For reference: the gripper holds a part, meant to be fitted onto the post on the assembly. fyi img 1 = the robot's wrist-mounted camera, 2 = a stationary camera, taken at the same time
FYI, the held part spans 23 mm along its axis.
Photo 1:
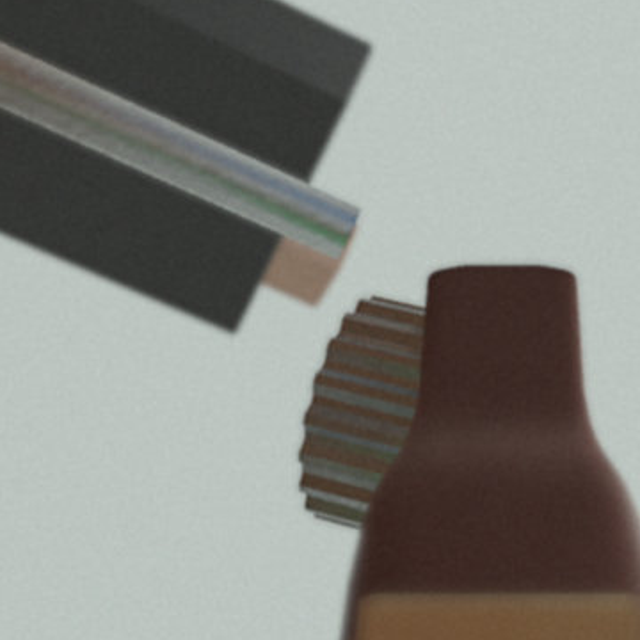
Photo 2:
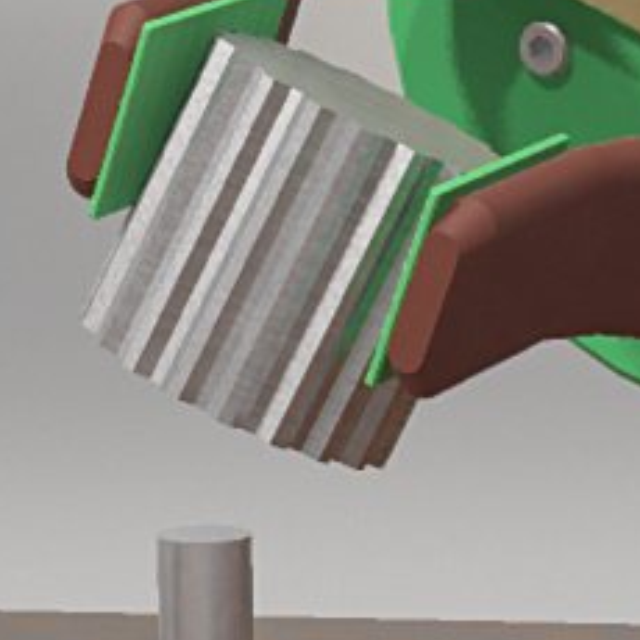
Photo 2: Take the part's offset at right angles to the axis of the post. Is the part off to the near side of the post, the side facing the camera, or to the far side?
far
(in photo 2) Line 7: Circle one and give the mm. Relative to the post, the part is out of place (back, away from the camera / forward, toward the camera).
Back, away from the camera, 19 mm
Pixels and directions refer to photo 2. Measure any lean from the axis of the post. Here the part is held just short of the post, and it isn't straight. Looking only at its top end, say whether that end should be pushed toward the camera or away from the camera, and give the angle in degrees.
Away from the camera, 5°
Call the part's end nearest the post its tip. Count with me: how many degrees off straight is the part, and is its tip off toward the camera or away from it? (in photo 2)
5 degrees, away from the camera.
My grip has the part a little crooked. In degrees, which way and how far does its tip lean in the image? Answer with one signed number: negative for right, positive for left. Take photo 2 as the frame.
26°
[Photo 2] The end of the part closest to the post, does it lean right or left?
It leans left.
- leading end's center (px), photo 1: (347, 406)
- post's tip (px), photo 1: (349, 233)
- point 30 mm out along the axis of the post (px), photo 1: (577, 338)
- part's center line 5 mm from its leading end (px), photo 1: (389, 416)
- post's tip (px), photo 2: (204, 533)
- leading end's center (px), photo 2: (234, 387)
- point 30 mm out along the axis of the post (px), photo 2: (196, 98)
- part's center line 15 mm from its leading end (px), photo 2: (323, 206)
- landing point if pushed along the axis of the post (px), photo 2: (236, 485)
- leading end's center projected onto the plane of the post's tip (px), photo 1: (286, 379)
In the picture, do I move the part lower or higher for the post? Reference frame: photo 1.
Move it higher in the picture.
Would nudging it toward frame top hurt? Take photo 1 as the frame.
No
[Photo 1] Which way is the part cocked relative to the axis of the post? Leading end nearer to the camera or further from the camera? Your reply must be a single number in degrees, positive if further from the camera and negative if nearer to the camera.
25
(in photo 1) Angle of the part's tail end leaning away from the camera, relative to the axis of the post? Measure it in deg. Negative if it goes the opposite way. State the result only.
-25
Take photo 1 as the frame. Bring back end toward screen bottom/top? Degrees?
Toward screen bottom, 10°
